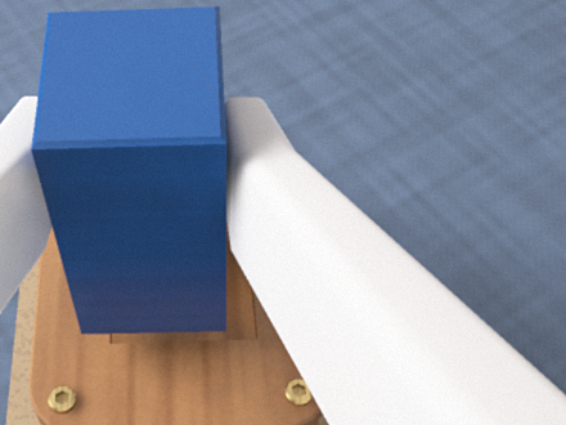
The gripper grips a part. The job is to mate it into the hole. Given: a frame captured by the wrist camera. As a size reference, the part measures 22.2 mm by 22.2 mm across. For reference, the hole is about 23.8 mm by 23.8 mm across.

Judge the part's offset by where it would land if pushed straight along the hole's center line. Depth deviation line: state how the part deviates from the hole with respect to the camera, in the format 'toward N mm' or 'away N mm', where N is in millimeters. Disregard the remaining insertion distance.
toward 3.2 mm
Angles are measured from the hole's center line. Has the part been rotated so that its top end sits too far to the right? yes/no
no
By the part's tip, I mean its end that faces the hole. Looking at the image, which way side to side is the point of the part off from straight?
Right
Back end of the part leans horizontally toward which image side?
Left
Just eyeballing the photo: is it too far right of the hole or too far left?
It's too far left.
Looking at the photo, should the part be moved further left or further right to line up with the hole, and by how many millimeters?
Further right, 4.4 mm
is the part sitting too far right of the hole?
no
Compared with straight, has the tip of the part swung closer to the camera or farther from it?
farther
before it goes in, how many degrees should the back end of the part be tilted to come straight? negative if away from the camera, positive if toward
-2°
